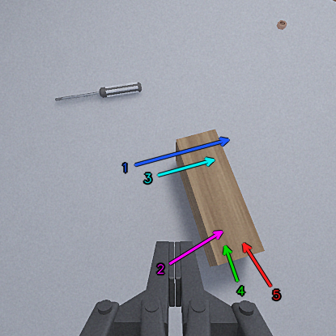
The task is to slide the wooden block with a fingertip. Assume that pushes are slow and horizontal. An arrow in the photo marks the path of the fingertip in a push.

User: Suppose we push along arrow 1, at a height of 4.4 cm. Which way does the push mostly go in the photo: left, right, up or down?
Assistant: right

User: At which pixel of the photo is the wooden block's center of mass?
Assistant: [212, 197]

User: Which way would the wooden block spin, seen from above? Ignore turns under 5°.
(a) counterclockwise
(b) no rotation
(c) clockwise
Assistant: c
